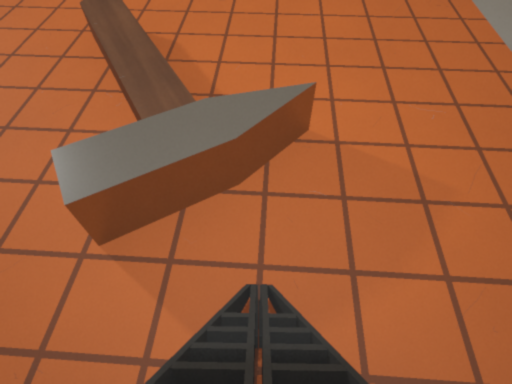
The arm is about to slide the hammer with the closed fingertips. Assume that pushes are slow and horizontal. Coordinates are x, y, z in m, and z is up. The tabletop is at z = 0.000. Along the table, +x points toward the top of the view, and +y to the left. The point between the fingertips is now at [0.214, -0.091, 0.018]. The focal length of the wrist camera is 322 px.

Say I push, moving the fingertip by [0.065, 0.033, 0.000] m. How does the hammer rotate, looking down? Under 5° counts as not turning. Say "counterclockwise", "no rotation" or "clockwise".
no rotation
